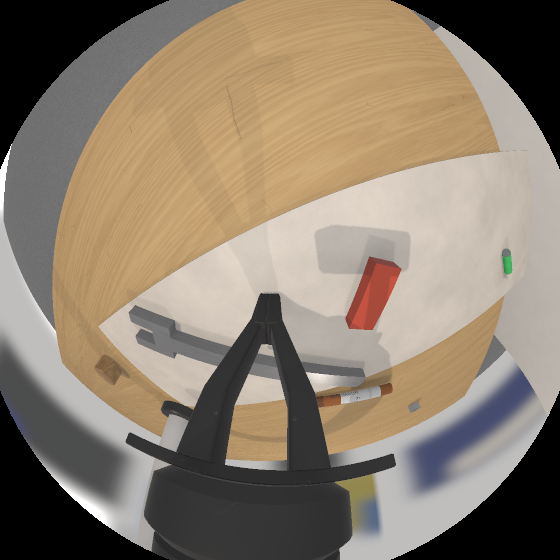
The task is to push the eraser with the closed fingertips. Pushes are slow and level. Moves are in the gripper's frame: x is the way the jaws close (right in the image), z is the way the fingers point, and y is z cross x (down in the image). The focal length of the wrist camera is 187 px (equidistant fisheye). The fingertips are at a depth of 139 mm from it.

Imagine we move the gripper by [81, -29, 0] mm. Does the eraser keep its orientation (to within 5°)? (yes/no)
no
